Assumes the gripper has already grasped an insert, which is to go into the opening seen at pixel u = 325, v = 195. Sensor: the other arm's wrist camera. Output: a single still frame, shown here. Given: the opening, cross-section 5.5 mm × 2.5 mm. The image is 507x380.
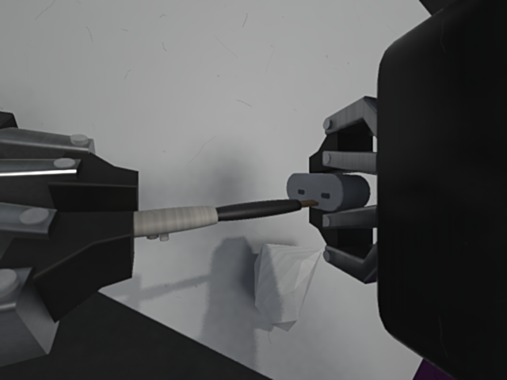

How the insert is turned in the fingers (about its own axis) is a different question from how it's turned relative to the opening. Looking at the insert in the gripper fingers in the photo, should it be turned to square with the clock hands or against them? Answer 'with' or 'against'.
with
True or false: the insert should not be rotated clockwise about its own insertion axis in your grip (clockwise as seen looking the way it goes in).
False
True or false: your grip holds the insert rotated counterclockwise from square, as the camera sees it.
True
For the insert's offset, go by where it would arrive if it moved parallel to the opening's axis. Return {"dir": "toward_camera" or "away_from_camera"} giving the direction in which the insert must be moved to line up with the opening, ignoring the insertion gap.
{"dir": "toward_camera"}
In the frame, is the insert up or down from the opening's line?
It's down from the line in the frame.
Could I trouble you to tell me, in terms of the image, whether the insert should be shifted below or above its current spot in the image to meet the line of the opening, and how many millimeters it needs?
Above, 2.9 mm
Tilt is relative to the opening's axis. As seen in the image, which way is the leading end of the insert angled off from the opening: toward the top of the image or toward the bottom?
top
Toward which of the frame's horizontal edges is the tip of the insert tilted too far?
Toward the top edge
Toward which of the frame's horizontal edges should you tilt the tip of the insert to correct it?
Toward the bottom edge
